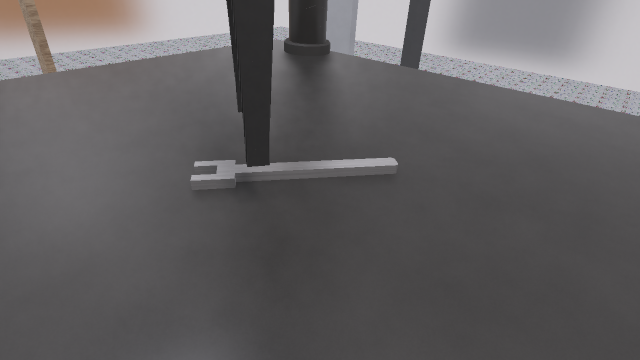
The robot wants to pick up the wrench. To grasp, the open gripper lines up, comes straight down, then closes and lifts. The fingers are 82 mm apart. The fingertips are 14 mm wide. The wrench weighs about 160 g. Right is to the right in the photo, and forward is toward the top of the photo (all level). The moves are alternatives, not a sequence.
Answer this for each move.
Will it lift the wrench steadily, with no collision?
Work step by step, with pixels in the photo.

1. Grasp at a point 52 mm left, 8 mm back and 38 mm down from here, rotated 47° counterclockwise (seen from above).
Open fingertips: [144, 166] and [224, 196]
Their height above the table: 3 mm
Way in: clear.
The fingers overlap it by 5 mm from their tips.
They only catch its edge, so the first finger pushes it aside.
Answer: No

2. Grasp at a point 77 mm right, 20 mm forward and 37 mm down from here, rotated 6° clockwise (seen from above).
Open fingertips: [342, 146] and [363, 195]
Their height above the table: 4 mm
Way in: clear.
The fingers overlap it by 4 mm from their tips.
Width at the pads: 13 mm
Once gripped, the pads press on it head-on.
Weight: about 160 g
Center of mass: [290, 170], 51 mm horizontally from the middle of where it's gripped
The pads can hold that.
Answer: Yes
